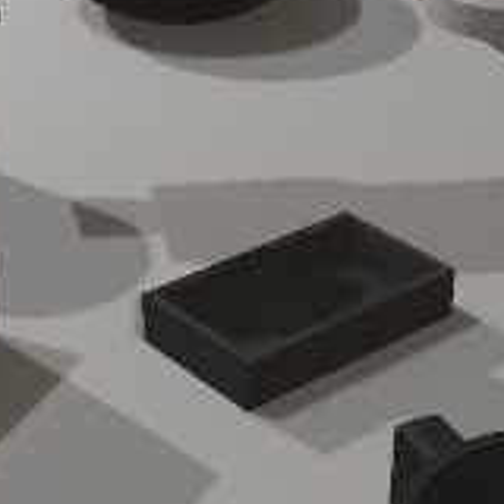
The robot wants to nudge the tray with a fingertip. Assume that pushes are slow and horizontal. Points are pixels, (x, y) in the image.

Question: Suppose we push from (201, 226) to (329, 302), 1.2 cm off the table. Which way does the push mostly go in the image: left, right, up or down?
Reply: right

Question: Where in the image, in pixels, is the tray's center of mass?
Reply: (299, 311)

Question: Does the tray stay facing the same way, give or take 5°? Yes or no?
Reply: No
